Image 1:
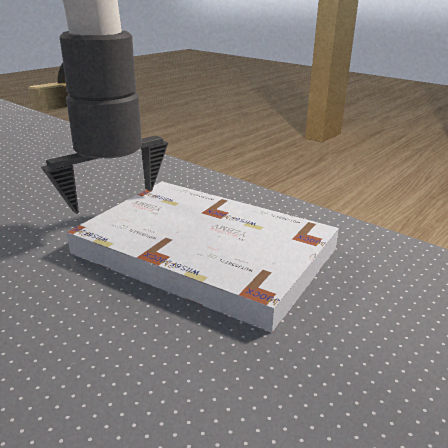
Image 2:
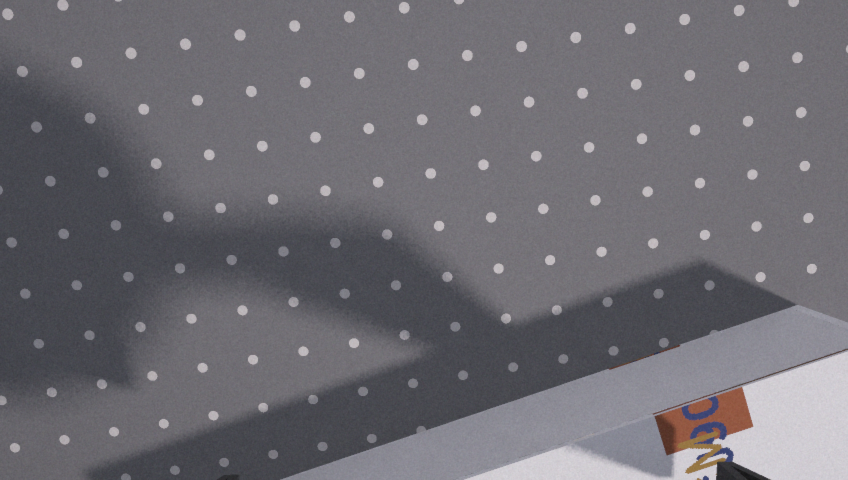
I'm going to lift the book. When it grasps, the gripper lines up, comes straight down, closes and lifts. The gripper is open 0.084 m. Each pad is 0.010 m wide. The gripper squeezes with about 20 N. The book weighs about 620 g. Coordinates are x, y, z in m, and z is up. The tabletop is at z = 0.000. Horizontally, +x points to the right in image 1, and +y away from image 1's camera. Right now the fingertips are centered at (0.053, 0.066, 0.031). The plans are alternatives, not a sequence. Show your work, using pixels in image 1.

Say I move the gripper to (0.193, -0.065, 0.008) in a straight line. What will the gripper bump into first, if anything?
Path of the gripper's tip: (114, 200) to (250, 293)
Height above the table: 0.031 m to 0.008 m
After 0.060 m, a finger hits the book at (109, 236).
Answer: The book

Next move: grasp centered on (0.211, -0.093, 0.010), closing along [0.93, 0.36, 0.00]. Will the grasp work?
Open fingertips: (225, 324) and (321, 301)
Their height above the table: 0.010 m
Way in: clear.
The fingers overlap it by 0.014 m from their tips.
They meet a corner or a slope.
That's too steep for friction to hold.
Answer: No.

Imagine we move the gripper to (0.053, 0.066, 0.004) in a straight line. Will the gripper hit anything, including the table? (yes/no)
Path of the gripper's tip: (114, 200) to (116, 223)
Height above the table: 0.031 m to 0.004 m
After 0.007 m, a finger hits the book at (150, 197).
Answer: yes
